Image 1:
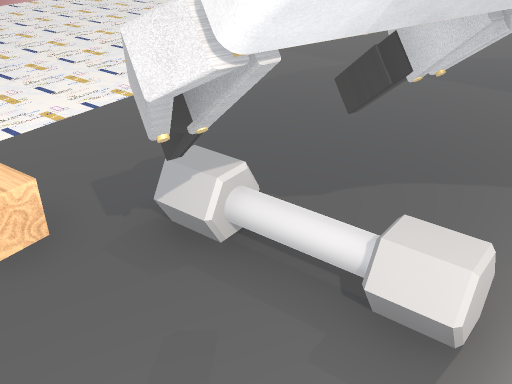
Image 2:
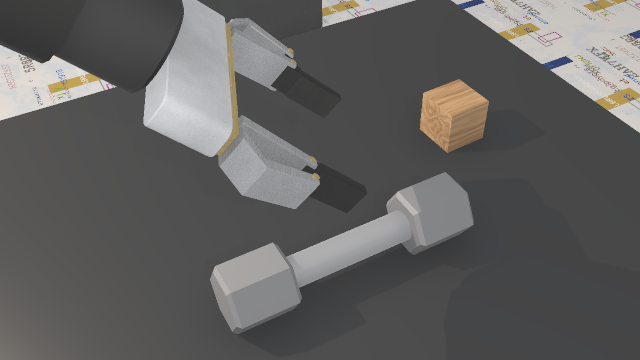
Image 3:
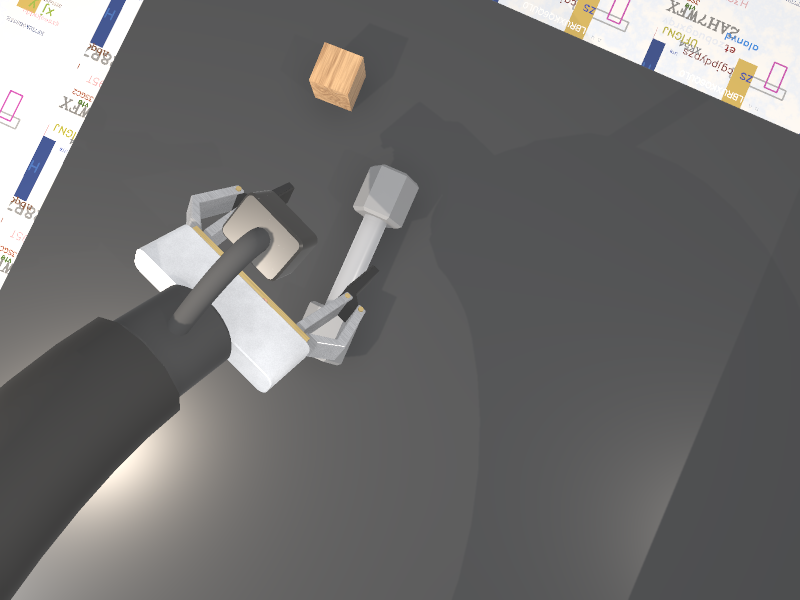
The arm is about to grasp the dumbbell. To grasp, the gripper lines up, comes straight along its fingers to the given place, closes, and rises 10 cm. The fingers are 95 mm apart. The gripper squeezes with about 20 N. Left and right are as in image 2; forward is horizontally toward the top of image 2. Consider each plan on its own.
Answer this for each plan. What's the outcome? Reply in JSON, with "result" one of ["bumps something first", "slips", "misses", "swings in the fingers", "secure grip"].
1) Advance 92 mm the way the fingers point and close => {"result": "slips"}
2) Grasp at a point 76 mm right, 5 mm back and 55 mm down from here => {"result": "slips"}
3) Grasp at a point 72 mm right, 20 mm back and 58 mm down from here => {"result": "bumps something first"}
